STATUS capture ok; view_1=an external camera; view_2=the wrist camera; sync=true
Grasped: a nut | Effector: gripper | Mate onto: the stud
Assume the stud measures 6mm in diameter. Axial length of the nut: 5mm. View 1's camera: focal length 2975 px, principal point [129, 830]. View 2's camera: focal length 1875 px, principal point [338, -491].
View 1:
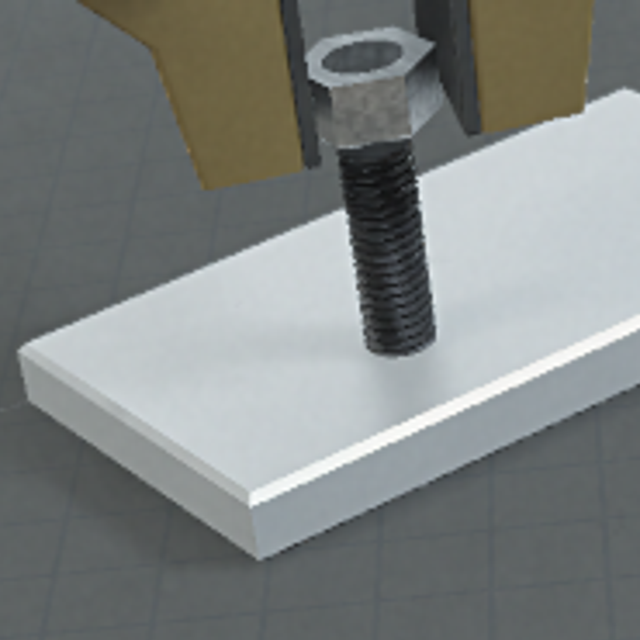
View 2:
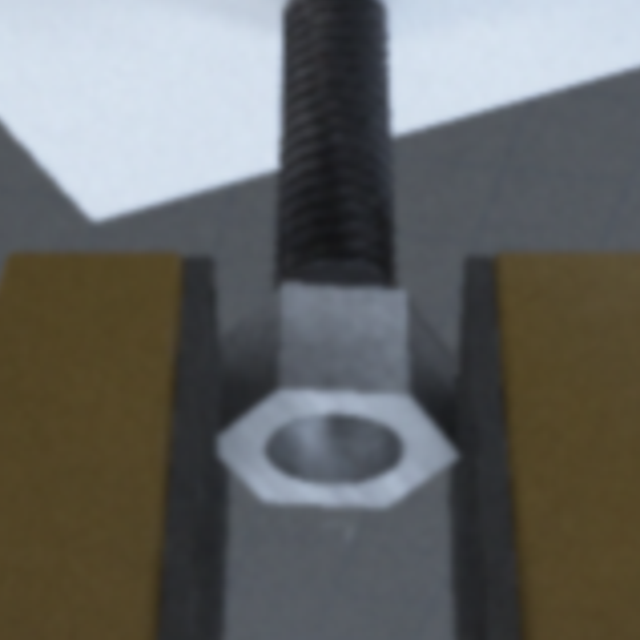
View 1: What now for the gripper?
It's lined up and straight, so slide it straight on.
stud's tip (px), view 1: [374, 142]
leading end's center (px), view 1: [371, 119]
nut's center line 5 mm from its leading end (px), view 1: [362, 57]
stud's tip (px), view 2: [335, 302]
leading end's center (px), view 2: [335, 341]
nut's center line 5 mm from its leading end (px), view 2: [334, 448]
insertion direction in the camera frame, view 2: [0.00, -0.59, 0.81]
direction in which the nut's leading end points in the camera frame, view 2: [0.00, -0.59, 0.81]
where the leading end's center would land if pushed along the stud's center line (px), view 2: [335, 303]
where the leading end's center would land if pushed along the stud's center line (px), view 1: [374, 143]

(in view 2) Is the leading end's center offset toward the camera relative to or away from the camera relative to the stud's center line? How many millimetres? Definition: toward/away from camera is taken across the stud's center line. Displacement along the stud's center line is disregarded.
0 mm
